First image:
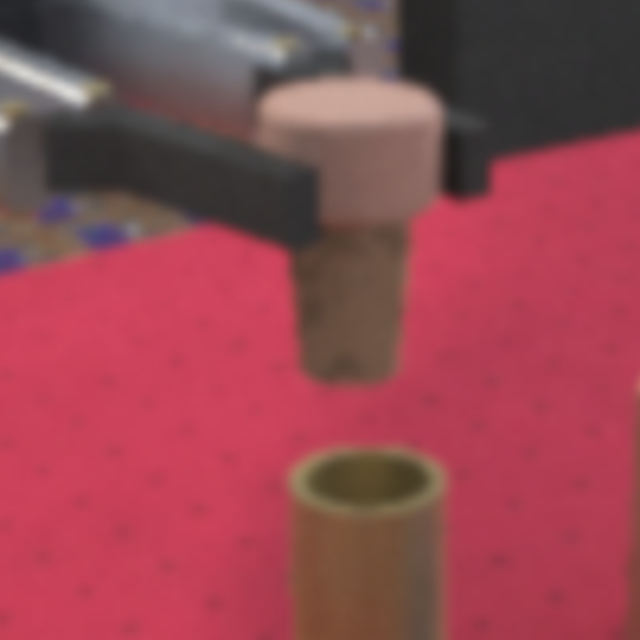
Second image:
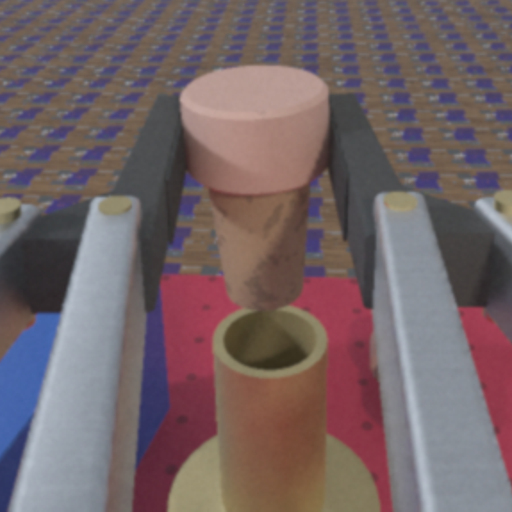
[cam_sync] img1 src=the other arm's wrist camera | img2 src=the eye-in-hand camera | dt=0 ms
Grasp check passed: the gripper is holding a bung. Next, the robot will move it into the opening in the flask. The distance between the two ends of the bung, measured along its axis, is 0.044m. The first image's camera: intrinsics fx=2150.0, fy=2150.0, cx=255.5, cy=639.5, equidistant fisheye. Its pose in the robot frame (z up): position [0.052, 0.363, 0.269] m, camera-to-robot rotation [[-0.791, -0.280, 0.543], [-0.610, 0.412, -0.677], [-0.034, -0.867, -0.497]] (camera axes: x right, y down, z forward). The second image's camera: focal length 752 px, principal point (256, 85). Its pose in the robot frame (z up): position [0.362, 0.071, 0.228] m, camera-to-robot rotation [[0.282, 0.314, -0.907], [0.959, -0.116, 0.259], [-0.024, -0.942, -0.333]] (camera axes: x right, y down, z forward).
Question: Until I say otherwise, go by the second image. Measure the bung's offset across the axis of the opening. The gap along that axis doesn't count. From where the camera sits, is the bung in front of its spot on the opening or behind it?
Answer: in front

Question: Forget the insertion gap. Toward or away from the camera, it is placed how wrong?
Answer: Too much toward the camera

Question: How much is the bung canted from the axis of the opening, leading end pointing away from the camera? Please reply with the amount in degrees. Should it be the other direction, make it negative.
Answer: 0
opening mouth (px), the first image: (367, 479)
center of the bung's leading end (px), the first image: (348, 369)
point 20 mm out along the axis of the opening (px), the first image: (366, 363)
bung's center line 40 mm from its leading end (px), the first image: (349, 125)
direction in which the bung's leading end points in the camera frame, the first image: [0.01, 0.88, 0.48]
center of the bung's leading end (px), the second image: (264, 287)
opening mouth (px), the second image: (269, 338)
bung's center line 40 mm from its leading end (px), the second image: (255, 106)
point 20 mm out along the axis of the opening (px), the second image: (268, 259)
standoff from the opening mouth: 17 mm
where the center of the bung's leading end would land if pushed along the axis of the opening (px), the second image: (266, 355)
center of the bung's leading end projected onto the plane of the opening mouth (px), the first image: (350, 466)

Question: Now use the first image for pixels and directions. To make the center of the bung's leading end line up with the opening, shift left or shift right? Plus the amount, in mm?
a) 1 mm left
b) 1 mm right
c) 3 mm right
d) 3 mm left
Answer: c
